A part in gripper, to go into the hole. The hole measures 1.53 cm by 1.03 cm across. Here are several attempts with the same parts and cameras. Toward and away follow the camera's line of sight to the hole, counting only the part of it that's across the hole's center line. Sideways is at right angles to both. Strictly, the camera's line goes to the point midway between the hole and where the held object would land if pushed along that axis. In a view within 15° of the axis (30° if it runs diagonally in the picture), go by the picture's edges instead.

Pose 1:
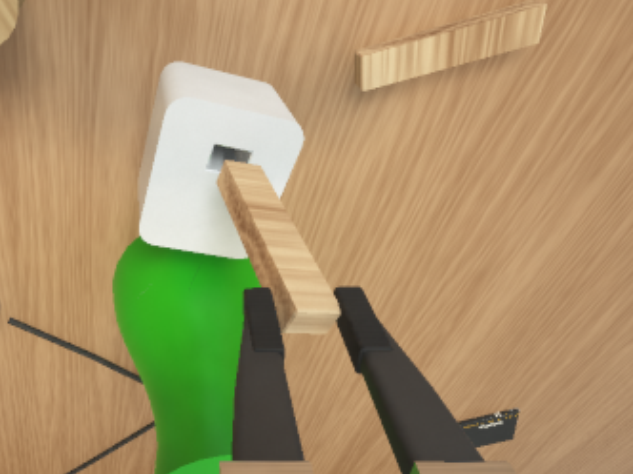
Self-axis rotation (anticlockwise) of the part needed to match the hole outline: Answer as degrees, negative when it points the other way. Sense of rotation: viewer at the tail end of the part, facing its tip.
1.3
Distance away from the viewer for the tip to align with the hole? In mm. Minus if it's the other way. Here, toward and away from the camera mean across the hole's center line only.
-1.6
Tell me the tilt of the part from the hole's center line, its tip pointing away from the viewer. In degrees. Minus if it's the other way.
-9.6
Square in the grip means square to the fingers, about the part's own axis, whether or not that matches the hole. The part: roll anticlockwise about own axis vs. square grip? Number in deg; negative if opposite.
-18.7
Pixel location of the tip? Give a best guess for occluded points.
(237, 173)
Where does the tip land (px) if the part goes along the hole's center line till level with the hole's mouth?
(234, 163)
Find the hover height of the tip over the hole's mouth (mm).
8.5 mm

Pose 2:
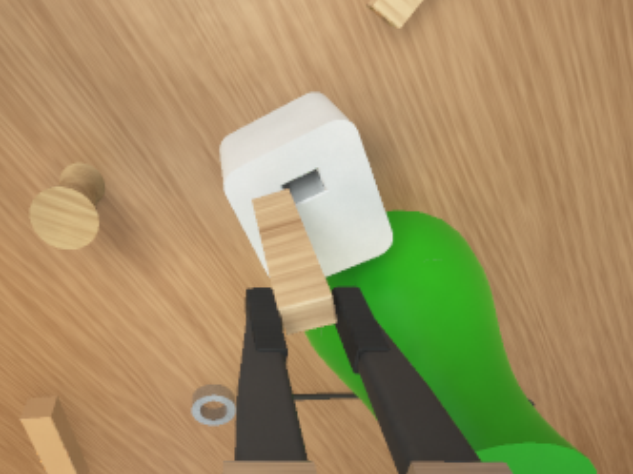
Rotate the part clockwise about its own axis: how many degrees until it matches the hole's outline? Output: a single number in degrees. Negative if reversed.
-9.7
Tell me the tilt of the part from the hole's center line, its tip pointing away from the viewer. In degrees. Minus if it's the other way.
0.0
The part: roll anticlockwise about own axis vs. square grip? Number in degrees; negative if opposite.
17.2
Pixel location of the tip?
(272, 204)
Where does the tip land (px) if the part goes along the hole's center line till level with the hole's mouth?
(271, 199)
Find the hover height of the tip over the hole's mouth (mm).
4.5 mm

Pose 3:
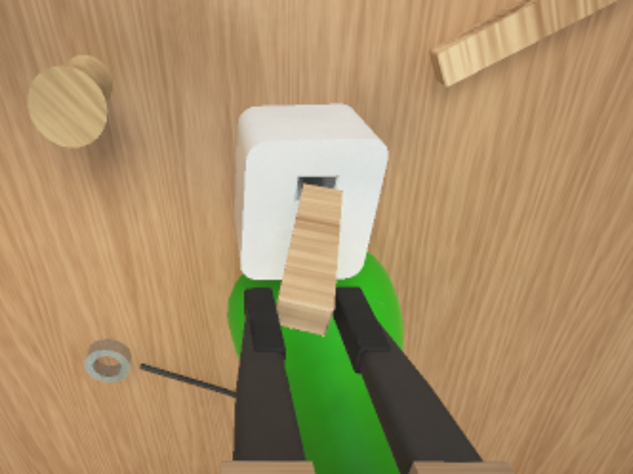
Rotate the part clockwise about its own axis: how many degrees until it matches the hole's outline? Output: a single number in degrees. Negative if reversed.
-5.2
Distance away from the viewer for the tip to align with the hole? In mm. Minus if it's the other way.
-0.1
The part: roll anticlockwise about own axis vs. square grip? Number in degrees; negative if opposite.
-5.0
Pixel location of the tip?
(320, 197)
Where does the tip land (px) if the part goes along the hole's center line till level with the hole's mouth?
(316, 189)
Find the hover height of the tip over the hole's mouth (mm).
7.7 mm

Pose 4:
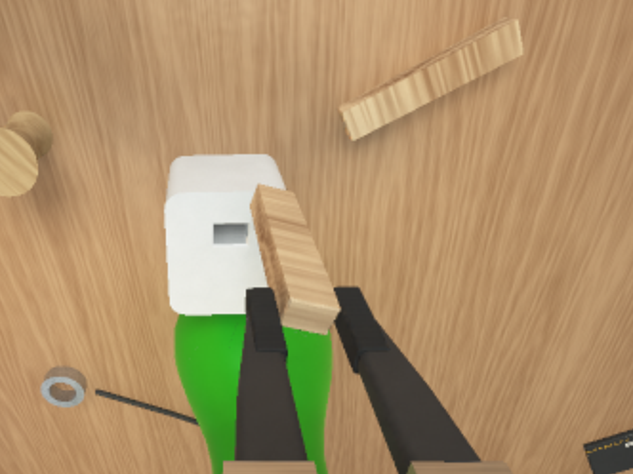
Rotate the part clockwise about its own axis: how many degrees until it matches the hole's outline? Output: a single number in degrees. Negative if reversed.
-16.3
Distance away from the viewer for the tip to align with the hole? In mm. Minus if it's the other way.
18.1
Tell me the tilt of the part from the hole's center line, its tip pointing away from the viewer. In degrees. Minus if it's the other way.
-2.2
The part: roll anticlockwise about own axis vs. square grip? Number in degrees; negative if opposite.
-16.3
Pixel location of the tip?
(271, 198)
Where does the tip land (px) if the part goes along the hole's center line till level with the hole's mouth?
(267, 187)
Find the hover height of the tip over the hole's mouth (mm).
11.0 mm
